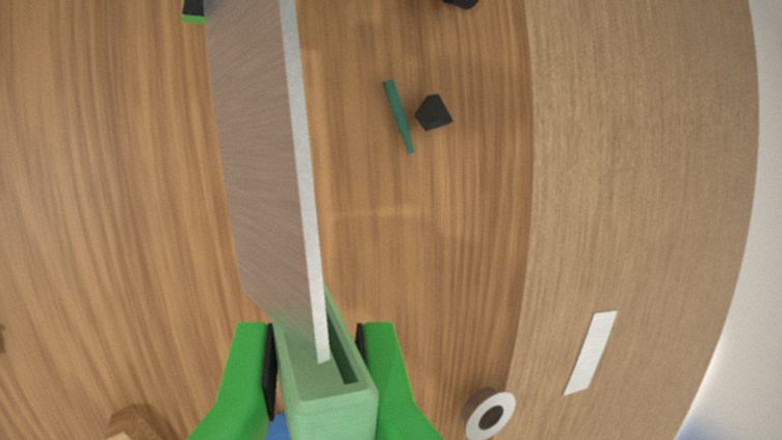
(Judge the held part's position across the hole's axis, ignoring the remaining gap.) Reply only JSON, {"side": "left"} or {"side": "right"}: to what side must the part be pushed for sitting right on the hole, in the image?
{"side": "right"}

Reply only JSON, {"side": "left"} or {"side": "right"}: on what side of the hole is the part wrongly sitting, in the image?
{"side": "left"}

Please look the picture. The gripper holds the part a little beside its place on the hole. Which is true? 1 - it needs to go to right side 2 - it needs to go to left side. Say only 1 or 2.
1

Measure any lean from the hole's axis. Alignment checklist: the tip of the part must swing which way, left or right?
left

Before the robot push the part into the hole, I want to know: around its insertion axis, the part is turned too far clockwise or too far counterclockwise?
Too far counterclockwise

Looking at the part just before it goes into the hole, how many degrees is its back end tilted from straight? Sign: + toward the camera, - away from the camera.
-5°

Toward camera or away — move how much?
2.6 mm away from the camera.
